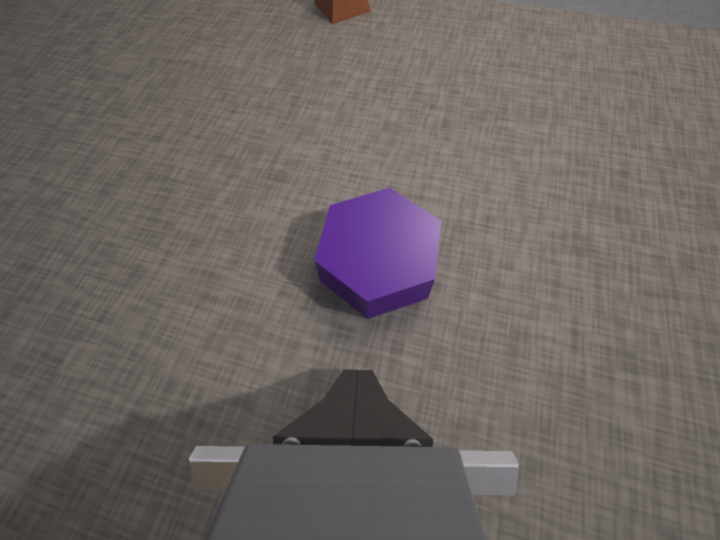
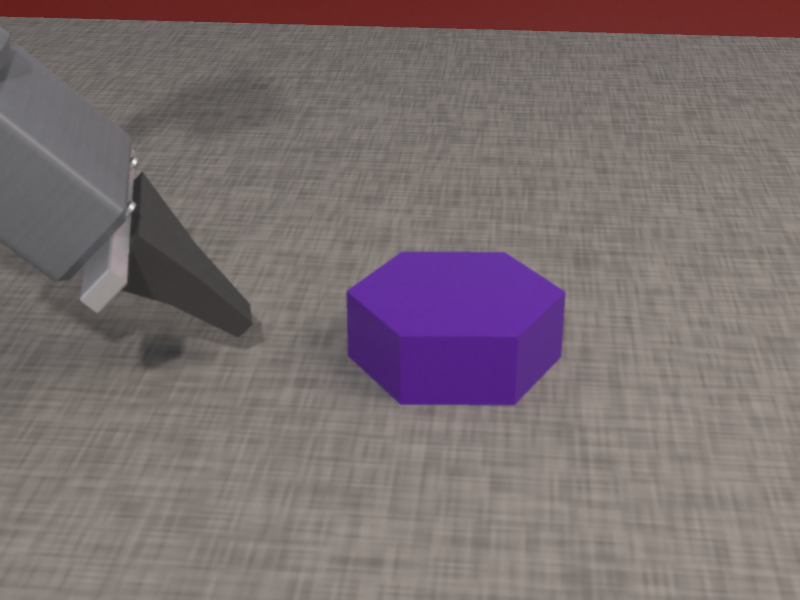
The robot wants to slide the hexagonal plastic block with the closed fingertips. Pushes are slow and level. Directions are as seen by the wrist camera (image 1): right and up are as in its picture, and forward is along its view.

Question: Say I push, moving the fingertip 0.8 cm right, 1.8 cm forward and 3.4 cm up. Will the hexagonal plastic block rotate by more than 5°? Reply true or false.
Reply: false
